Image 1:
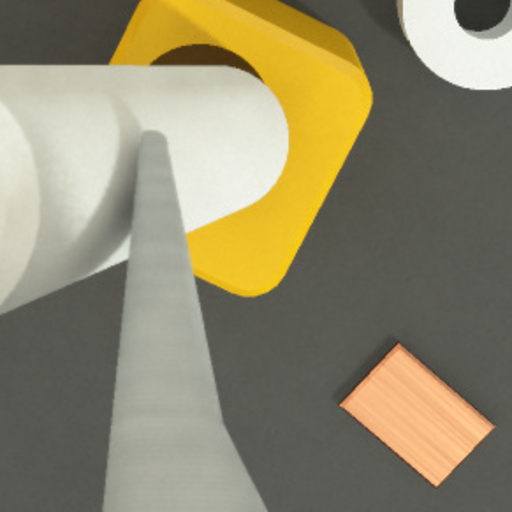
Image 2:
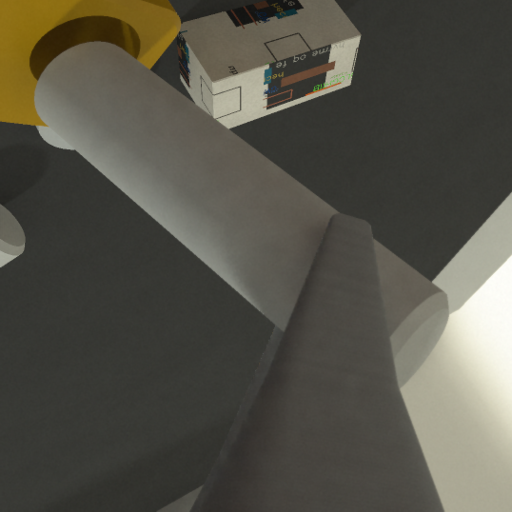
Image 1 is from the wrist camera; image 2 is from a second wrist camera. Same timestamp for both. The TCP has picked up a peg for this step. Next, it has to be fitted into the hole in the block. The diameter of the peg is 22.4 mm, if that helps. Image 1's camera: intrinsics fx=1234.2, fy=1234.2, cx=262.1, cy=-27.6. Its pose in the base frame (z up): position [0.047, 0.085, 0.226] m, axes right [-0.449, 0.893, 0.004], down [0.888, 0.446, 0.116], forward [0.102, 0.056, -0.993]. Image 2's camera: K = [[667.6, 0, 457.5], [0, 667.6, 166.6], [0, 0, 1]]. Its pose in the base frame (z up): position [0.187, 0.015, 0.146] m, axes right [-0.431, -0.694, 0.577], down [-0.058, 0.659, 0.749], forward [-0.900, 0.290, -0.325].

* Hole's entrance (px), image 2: [87, 55]
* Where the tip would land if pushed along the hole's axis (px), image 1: [222, 130]
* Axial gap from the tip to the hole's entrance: 4.8 mm
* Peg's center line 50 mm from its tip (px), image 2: [235, 207]
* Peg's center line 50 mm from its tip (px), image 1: [105, 161]
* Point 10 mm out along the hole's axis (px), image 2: [106, 87]
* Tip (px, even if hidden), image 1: [221, 137]
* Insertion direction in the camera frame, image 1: [0.00, -0.12, 0.99]
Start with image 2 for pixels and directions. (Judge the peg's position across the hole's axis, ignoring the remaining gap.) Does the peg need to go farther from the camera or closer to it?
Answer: Closer to the camera, by 2.3 mm.
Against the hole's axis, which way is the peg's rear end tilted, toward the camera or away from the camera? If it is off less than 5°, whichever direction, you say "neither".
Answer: Toward
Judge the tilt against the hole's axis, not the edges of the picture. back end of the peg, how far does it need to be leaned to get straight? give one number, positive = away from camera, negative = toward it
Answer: +9°
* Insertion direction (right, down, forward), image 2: [-0.58, -0.75, 0.32]
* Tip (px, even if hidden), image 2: [82, 83]
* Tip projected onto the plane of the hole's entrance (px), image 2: [73, 68]
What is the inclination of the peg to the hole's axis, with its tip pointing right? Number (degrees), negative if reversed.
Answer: -15
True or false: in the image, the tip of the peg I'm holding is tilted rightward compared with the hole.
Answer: False
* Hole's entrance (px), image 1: [200, 114]
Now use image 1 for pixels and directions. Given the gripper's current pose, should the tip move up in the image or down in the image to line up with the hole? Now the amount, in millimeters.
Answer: Up, 2.6 mm
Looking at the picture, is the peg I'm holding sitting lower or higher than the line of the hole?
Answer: lower
